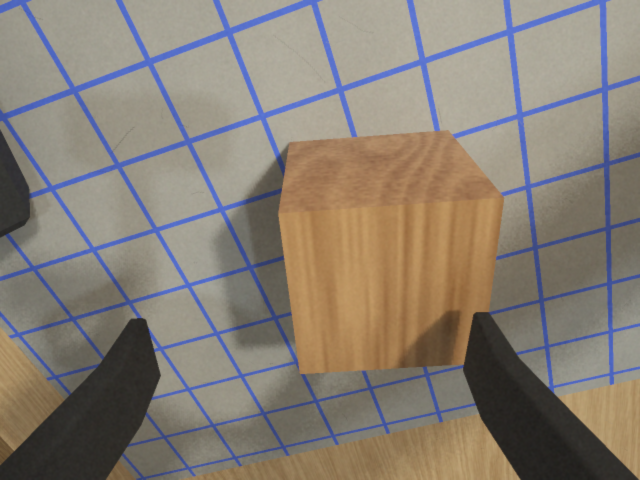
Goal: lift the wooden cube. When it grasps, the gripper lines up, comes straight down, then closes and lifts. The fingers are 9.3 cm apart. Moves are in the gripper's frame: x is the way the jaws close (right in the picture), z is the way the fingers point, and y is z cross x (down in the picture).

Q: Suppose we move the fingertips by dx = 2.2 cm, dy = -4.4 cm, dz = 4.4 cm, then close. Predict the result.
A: It's held firmly, and lifts cleanly.

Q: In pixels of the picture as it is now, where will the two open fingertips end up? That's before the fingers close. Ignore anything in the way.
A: (233, 153) and (514, 148)
